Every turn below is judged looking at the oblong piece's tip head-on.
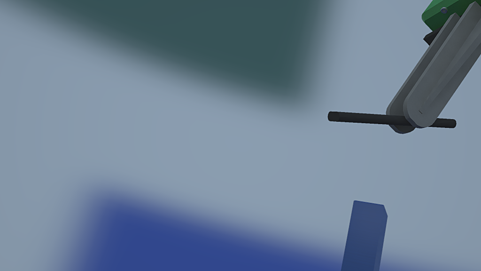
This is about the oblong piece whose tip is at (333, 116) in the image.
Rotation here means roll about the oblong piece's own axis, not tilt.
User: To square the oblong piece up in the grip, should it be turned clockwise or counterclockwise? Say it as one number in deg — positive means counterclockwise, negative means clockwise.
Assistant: 15
